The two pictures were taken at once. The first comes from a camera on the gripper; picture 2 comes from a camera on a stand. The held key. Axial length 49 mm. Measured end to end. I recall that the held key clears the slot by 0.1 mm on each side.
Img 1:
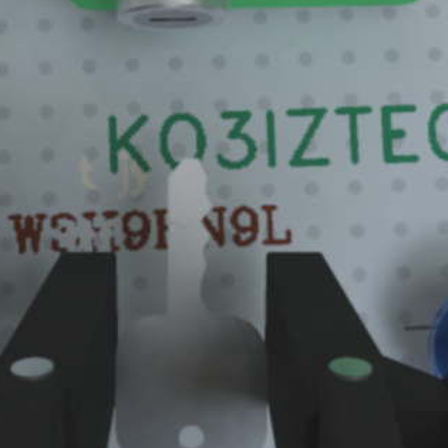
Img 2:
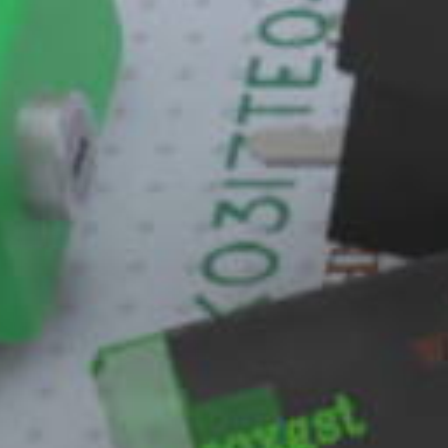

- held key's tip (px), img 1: (191, 159)
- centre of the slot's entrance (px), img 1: (173, 19)
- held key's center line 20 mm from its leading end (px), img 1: (191, 281)
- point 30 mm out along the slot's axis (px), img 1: (176, 199)
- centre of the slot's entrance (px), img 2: (79, 156)
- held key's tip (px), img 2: (248, 144)
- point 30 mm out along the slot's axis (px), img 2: (291, 159)
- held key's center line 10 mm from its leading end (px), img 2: (318, 144)
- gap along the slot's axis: 23.4 mm
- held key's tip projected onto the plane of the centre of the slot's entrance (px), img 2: (83, 142)
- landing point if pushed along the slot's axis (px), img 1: (188, 18)
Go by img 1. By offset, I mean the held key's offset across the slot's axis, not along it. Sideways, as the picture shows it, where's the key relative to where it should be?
Too far right
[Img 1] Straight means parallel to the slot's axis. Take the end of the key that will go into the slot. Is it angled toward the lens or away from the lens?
Away from the lens
